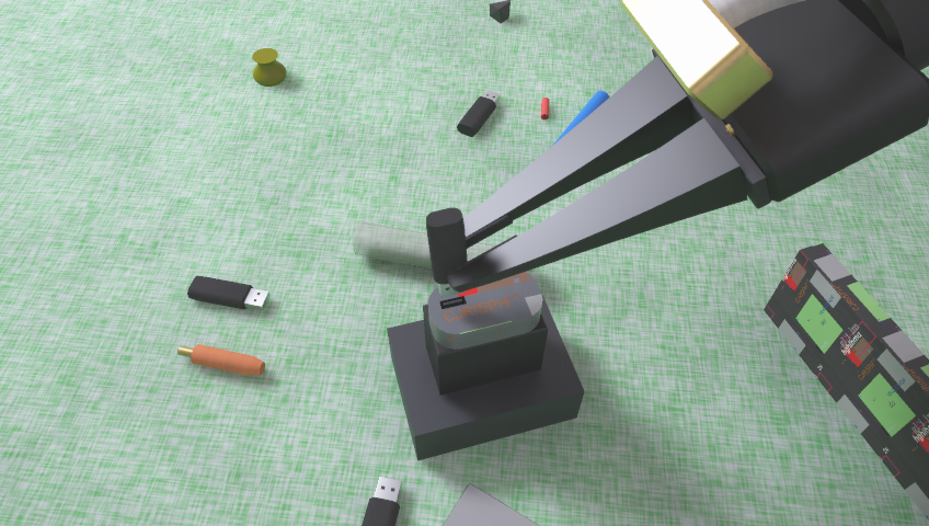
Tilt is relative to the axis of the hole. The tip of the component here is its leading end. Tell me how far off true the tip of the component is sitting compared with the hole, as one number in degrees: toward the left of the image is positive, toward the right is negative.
-4°
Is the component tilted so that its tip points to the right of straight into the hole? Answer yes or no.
yes
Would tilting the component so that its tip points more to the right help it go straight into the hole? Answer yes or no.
no
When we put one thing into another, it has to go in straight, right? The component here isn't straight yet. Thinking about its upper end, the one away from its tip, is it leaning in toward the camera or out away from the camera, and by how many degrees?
Out away from the camera, 5 degrees.
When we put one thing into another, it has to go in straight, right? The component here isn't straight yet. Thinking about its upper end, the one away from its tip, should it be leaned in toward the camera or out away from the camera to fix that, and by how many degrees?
In toward the camera, 5 degrees.
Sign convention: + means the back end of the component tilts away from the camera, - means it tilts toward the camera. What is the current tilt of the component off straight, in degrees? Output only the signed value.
+5
